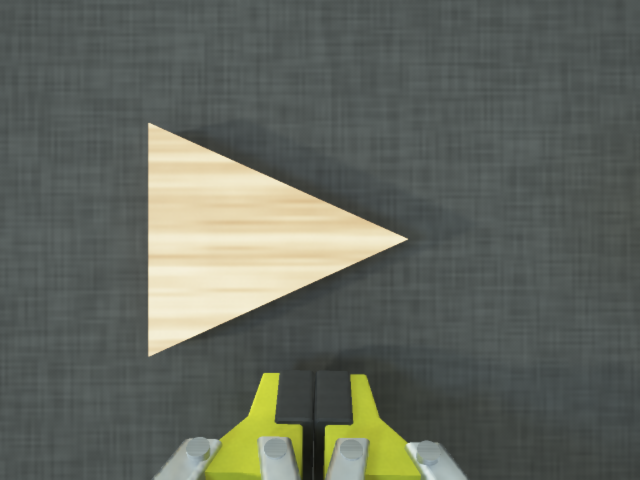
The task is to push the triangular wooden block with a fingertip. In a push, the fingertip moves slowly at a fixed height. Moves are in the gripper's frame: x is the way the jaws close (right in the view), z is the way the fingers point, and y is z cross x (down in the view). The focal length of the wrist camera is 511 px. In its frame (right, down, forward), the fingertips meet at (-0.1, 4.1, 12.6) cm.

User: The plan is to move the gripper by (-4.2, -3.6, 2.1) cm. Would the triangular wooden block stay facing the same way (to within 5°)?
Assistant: No
